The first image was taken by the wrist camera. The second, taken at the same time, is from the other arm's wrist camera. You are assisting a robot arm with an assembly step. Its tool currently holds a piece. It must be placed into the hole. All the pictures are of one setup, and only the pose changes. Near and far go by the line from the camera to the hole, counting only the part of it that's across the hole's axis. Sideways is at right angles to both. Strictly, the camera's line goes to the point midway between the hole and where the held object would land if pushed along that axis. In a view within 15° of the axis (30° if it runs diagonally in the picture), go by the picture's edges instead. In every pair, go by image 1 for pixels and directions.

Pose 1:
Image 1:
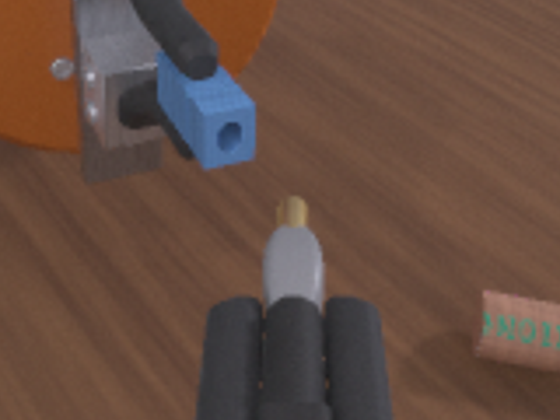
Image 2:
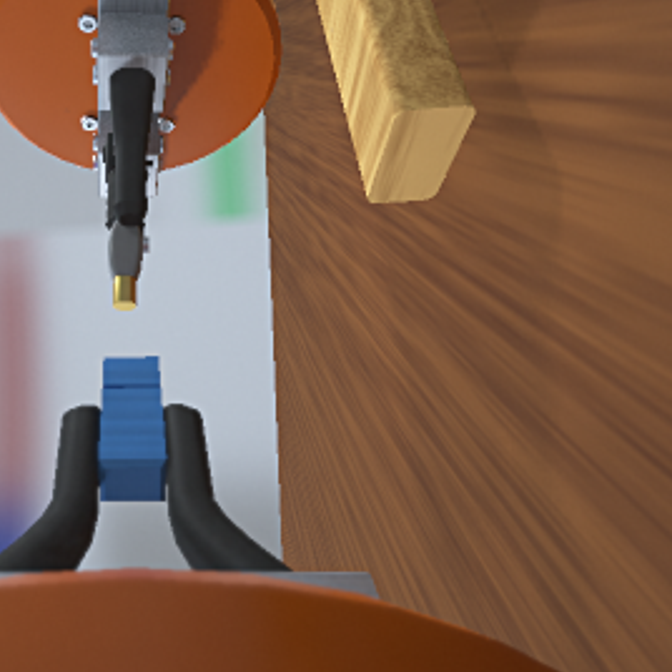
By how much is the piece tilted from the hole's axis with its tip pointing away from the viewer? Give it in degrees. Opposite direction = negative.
13

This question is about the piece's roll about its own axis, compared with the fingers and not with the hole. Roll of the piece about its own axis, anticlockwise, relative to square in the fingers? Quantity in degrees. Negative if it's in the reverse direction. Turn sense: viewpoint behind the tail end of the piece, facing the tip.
0

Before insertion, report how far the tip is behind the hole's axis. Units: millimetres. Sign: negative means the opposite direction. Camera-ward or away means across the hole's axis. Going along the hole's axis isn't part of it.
-1

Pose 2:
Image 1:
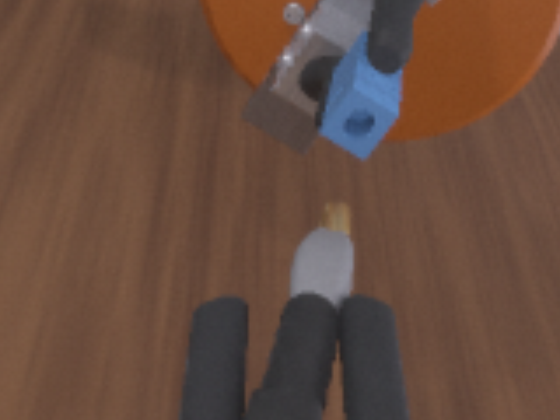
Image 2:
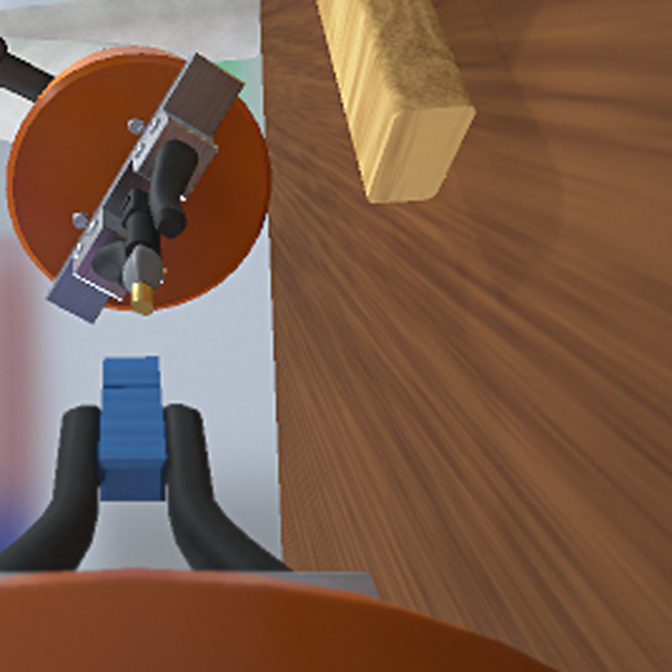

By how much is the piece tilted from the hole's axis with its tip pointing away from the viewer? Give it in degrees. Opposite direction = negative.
-1

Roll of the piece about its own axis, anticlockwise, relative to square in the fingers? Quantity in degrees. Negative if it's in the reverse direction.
-3

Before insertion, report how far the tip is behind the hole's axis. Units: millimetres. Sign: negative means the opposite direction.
2
